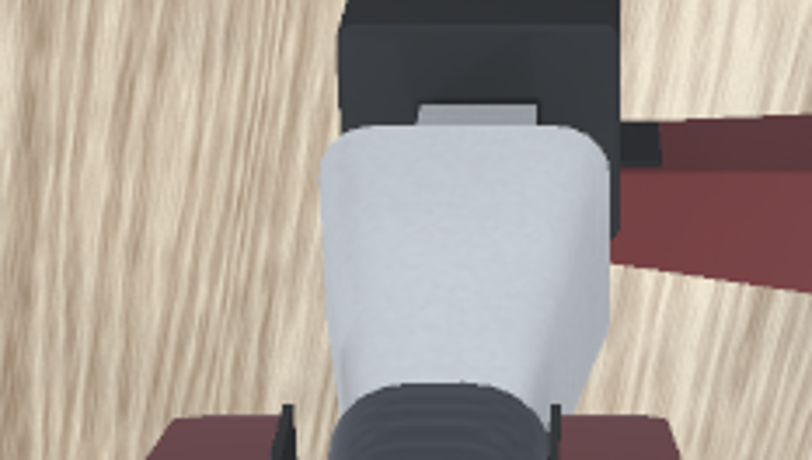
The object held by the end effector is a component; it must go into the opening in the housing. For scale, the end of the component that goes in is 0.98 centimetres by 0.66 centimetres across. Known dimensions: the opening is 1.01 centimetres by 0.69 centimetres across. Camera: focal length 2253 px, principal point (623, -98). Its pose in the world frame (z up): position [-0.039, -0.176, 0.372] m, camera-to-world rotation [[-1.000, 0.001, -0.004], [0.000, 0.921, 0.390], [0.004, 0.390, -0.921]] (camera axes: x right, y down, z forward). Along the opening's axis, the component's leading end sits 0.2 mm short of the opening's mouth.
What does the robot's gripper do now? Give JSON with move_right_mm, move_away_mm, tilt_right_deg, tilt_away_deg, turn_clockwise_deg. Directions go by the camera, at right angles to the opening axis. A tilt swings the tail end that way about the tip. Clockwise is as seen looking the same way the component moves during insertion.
{"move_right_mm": 0.0, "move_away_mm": 0.0, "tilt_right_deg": 0, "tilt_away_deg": 0, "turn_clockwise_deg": 0}

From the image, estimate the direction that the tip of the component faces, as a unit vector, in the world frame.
[0.00, 0.05, -1.00]

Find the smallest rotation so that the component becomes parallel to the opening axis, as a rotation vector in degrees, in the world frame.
[0, 0, 0]

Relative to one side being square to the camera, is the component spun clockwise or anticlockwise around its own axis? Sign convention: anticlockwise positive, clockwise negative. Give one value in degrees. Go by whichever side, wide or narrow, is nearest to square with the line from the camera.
7
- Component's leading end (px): (479, 138)
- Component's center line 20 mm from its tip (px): (465, 256)
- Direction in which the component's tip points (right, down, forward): [-0.01, -0.35, 0.94]
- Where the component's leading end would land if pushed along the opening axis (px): (479, 137)
